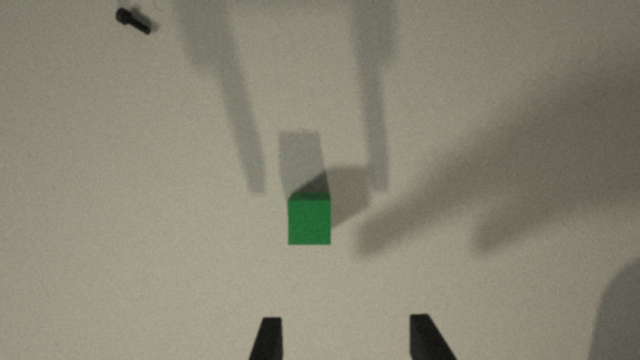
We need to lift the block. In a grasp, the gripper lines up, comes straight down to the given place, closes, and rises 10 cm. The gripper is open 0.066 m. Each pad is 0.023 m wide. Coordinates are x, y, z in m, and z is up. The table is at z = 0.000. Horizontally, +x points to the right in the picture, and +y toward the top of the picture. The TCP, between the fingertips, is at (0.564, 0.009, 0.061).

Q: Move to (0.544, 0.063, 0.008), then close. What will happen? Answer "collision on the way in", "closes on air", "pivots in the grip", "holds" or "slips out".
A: holds

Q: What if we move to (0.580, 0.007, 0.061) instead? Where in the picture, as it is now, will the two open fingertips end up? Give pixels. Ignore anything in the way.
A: (313, 339) and (438, 336)

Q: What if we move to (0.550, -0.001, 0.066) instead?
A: (254, 358) and (382, 355)

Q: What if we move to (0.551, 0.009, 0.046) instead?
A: (262, 319) and (377, 317)
